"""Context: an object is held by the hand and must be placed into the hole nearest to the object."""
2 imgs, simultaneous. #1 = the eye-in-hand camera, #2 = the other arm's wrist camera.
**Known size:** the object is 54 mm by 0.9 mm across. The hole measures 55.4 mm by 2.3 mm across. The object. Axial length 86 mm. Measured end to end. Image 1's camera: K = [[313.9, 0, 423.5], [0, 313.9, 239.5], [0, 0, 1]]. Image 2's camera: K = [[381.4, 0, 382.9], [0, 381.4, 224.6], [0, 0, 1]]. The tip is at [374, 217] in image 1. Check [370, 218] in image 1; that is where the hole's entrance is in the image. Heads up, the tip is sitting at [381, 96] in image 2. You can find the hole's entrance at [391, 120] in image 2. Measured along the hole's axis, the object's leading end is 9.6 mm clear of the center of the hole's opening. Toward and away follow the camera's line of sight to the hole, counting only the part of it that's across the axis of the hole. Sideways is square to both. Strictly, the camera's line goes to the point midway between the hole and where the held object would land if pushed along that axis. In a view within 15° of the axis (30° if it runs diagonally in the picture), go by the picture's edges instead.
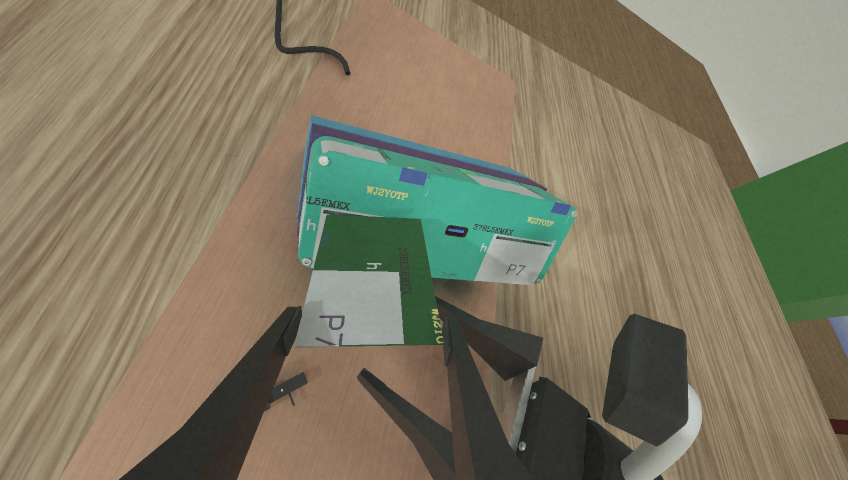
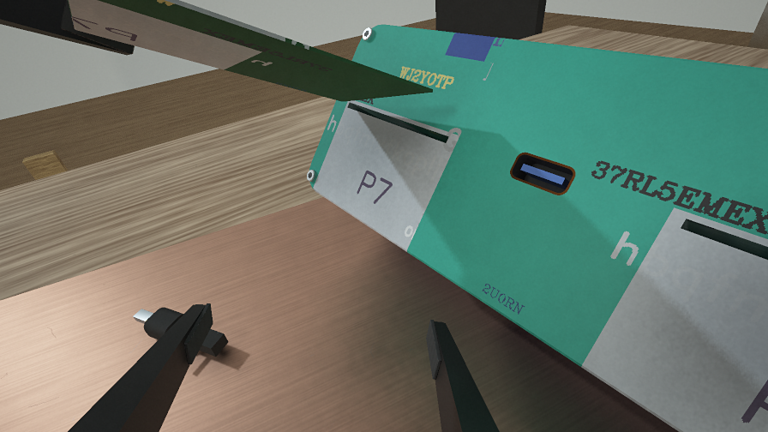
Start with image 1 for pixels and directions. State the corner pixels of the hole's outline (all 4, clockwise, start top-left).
[323, 209], [412, 223], [411, 226], [323, 213]

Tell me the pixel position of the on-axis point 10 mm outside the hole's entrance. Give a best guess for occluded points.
[372, 225]

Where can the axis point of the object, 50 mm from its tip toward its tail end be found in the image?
[373, 277]

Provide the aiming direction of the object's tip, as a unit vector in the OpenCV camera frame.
[-0.11, -0.60, 0.79]

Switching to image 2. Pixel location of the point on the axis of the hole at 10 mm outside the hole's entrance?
[374, 110]

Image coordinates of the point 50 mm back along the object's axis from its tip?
[236, 53]

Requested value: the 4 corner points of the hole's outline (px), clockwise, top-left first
[349, 102], [448, 136], [445, 143], [347, 107]

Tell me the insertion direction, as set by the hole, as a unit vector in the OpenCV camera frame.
[0.64, 0.14, 0.75]

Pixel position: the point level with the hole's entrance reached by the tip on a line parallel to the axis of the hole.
[397, 106]

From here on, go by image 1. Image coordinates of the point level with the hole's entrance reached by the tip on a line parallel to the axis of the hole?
[372, 210]

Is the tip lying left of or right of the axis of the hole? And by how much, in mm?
Right, 3.0 mm

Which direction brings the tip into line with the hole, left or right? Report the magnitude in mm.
Left, 3.0 mm

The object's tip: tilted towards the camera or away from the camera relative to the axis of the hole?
Towards

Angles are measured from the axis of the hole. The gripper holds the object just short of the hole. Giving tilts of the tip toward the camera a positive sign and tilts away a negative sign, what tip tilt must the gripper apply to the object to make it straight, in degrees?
-4°

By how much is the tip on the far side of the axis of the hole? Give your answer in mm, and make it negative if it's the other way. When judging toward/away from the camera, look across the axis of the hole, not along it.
-4.4

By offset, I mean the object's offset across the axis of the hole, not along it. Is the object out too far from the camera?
No

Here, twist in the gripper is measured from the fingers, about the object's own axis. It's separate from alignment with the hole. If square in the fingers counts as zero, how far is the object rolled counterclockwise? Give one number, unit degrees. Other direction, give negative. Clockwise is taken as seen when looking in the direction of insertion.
-1

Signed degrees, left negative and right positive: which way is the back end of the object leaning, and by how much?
-13°

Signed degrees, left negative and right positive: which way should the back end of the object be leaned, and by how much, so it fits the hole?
+13°

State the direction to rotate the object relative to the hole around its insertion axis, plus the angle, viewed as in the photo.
clockwise, 12°

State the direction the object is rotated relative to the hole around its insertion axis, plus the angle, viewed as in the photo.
counterclockwise, 12°
